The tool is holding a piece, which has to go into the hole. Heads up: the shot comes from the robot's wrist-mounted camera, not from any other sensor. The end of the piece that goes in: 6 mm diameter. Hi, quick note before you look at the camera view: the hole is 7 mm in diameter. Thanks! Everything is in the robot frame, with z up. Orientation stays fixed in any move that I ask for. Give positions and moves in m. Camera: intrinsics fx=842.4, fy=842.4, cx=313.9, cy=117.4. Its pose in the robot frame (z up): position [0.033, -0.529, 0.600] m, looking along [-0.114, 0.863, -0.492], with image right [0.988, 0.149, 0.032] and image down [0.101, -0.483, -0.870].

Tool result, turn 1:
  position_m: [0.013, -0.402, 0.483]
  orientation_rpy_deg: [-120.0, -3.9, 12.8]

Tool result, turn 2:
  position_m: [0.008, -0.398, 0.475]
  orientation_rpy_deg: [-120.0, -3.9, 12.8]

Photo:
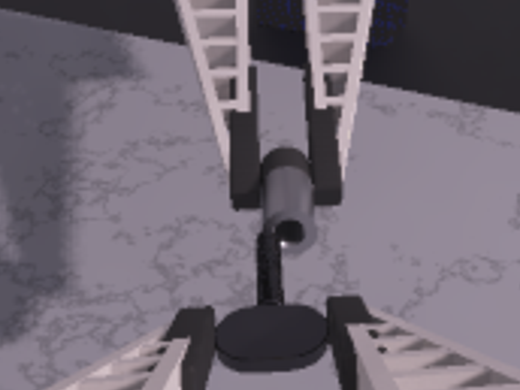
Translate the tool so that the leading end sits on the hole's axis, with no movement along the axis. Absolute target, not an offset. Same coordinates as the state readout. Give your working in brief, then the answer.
Now at [0.008, -0.398, 0.475]
Move by [0.005, 0.001, 0.002]
x: 0.008 + 0.005 = 0.013
y: -0.398 + 0.001 = -0.397
z: 0.475 + 0.002 = 0.477
=> [0.013, -0.397, 0.477]

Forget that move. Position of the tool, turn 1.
[0.013, -0.402, 0.483]
